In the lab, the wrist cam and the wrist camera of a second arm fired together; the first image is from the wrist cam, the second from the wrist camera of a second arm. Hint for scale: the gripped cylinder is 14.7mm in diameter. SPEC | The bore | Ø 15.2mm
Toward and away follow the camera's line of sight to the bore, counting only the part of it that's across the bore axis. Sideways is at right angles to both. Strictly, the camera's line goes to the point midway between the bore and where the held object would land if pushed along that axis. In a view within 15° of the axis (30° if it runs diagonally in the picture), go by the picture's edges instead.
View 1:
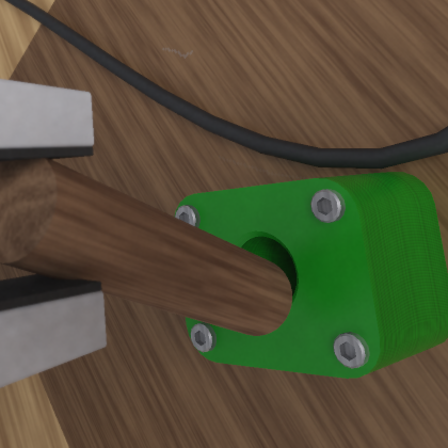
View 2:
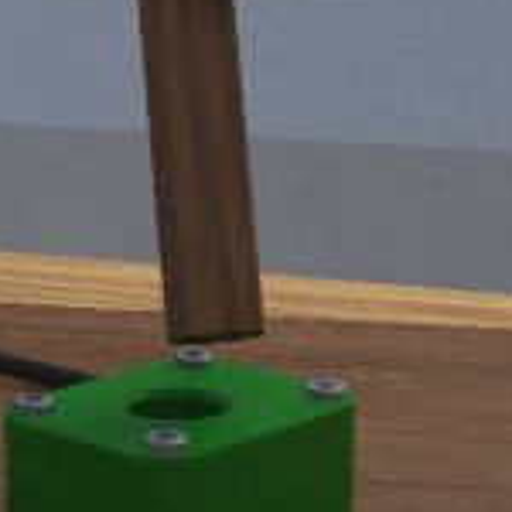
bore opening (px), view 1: (261, 273)
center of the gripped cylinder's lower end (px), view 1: (255, 296)
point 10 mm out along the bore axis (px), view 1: (230, 280)
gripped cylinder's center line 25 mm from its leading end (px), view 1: (188, 271)
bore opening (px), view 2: (176, 403)
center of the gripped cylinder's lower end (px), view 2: (216, 337)
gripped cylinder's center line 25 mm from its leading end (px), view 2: (201, 175)
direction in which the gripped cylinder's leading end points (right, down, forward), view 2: [0.07, 0.98, -0.16]
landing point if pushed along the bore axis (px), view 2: (215, 400)
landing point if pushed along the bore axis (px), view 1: (285, 289)
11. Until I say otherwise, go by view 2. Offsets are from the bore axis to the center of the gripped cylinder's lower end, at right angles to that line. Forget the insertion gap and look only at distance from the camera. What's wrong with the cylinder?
Too far from the camera.
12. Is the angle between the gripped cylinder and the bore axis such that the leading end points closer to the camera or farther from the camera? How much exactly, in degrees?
21 degrees closer
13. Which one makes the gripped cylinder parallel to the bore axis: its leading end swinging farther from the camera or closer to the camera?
farther
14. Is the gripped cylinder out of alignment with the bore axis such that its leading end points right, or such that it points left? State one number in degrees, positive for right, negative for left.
5
